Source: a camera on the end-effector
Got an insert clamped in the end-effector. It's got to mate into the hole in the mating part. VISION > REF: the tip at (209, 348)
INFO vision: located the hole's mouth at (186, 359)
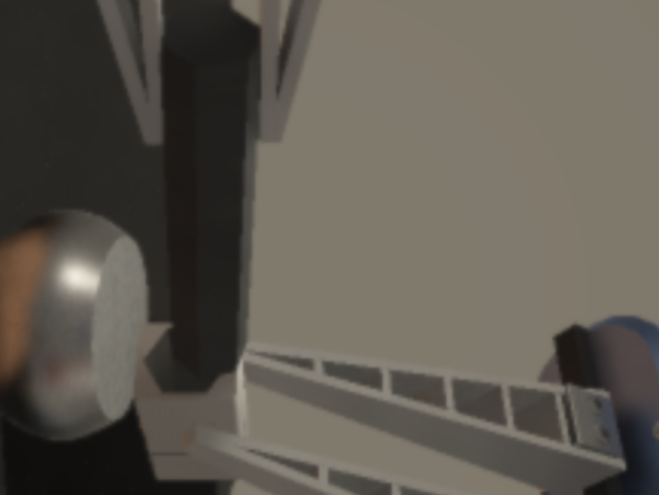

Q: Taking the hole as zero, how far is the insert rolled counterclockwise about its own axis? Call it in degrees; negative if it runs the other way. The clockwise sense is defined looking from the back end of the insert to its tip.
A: 16

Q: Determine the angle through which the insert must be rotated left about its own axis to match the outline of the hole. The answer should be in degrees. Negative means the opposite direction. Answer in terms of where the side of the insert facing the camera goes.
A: 16

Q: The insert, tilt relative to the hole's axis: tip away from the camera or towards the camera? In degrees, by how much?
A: Towards, 3°

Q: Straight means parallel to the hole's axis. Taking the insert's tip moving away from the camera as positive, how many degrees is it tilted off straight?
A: -3°

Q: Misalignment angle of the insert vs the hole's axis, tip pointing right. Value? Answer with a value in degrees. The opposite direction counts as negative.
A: -5

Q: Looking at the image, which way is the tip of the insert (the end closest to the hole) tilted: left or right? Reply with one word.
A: left
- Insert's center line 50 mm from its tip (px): (210, 159)
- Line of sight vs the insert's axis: 36°
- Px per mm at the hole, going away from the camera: 4.4
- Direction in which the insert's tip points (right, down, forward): [-0.06, 0.63, 0.78]
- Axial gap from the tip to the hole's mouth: 2.2 mm
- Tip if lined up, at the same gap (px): (185, 353)
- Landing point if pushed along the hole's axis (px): (210, 354)
